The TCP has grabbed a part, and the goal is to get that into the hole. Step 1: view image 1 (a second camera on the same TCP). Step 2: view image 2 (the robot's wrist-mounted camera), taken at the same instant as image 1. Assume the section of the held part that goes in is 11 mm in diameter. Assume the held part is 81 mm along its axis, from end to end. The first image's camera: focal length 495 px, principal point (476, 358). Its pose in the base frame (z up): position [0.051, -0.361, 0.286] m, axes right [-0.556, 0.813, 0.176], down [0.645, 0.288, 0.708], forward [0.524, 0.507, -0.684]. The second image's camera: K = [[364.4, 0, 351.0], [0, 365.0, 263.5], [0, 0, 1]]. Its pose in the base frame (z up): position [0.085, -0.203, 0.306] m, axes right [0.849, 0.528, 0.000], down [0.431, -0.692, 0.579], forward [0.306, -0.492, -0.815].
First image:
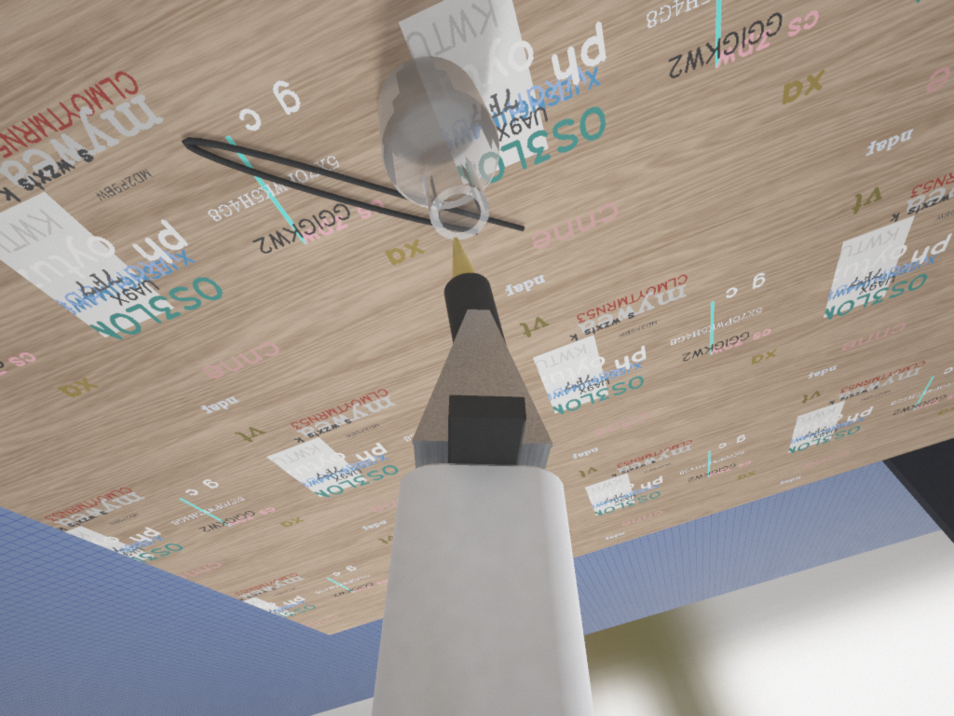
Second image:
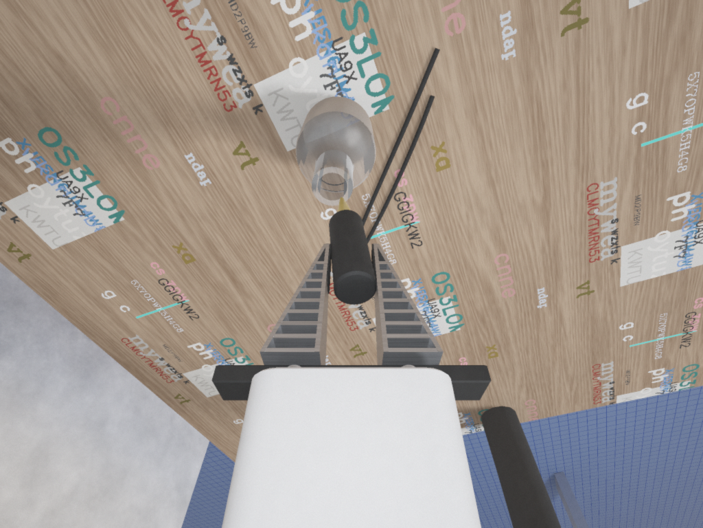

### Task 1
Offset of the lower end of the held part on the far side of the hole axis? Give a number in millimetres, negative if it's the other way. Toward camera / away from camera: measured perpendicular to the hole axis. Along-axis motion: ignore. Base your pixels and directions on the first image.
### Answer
+5

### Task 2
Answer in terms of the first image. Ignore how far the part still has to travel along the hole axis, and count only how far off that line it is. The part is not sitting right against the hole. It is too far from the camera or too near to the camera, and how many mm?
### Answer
Too far from the camera, by 5 mm.

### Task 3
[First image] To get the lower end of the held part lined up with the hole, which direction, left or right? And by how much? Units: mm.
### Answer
right, 4 mm

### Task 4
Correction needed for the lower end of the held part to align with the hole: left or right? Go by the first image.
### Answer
right

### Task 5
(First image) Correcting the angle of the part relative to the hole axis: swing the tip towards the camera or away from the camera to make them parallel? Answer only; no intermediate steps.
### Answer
away

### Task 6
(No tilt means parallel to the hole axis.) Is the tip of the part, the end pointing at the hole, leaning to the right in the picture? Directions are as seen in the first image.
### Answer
Yes

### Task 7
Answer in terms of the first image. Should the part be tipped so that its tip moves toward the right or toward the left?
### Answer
Its tip should move toward the left.
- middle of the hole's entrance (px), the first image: (459, 213)
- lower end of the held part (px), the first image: (455, 239)
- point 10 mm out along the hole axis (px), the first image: (463, 226)
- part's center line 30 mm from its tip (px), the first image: (467, 290)
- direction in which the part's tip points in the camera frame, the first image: [-0.17, -0.77, 0.62]
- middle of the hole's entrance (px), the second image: (332, 186)
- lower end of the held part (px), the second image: (341, 198)
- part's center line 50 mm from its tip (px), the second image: (349, 246)
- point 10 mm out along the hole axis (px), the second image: (331, 194)
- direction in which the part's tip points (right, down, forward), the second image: [-0.09, -0.58, 0.81]
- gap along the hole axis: 10 mm
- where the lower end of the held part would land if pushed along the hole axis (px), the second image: (342, 191)
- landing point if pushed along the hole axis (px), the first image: (452, 226)
